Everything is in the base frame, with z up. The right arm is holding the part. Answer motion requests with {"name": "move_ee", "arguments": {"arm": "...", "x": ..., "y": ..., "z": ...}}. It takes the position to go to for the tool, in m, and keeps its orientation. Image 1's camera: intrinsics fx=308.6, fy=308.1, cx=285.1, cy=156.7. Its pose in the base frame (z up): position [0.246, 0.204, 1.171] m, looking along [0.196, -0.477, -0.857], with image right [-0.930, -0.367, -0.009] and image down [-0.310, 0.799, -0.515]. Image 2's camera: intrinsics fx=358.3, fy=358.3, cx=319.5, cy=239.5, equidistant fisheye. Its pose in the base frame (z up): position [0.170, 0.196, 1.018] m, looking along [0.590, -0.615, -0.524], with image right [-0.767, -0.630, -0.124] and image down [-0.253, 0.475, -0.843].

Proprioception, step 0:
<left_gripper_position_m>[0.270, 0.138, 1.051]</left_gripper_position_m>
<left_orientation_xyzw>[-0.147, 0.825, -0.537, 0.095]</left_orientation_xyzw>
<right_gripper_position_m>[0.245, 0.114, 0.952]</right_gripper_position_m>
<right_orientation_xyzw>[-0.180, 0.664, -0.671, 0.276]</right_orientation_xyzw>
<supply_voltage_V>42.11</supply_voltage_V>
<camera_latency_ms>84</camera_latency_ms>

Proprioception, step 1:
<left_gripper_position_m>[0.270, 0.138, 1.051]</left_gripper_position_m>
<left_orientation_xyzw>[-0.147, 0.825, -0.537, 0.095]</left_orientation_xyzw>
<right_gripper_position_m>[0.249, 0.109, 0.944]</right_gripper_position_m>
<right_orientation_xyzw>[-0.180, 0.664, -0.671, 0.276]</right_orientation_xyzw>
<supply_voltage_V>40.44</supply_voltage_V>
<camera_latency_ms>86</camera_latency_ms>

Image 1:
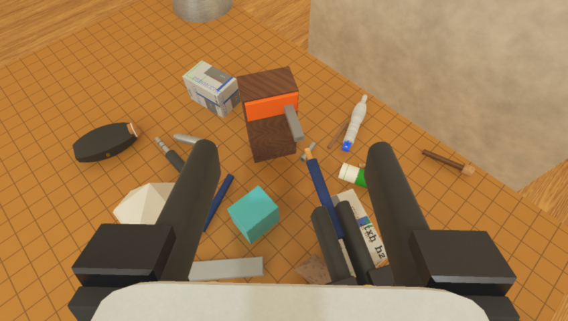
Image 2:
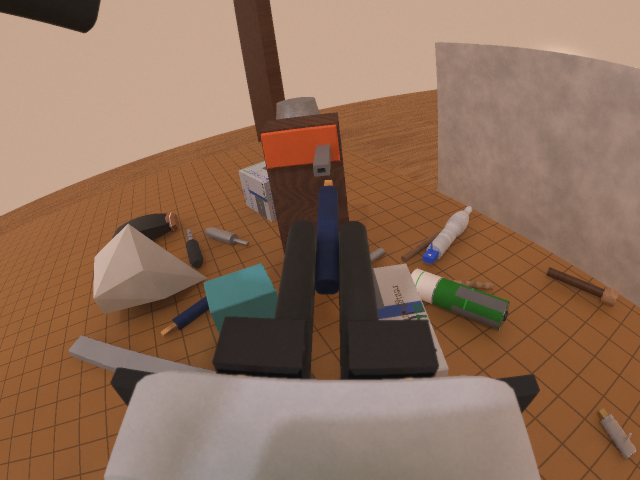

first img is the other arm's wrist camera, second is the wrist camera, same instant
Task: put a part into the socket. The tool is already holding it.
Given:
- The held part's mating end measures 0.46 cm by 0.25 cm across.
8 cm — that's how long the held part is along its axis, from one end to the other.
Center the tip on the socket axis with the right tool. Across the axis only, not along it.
{"name": "move_ee", "arguments": {"arm": "right", "x": 0.252, "y": 0.111, "z": 0.947}}
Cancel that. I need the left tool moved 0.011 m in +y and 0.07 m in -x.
{"name": "move_ee", "arguments": {"arm": "left", "x": 0.200, "y": 0.149, "z": 1.051}}
